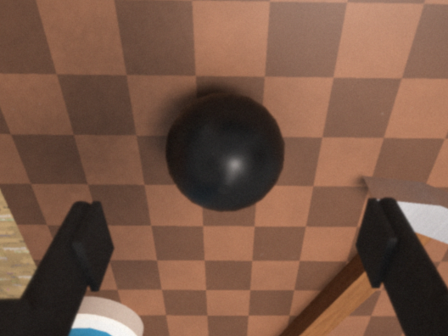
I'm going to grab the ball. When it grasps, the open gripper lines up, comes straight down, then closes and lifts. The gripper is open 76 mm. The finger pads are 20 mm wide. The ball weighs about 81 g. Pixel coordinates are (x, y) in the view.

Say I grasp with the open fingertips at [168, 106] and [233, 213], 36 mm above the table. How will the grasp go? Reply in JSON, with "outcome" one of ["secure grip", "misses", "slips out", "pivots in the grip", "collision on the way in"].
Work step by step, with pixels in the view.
Way in: clear.
The fingers overlap it by 27 mm from their tips.
Width at the pads: 61 mm
Once gripped, the pads press on it about 15° from head-on.
Weight: about 81 g
Center of mass: [225, 152], 12 mm horizontally from the middle of where it's gripped
The pads can hold that.
Answer: {"outcome": "secure grip"}
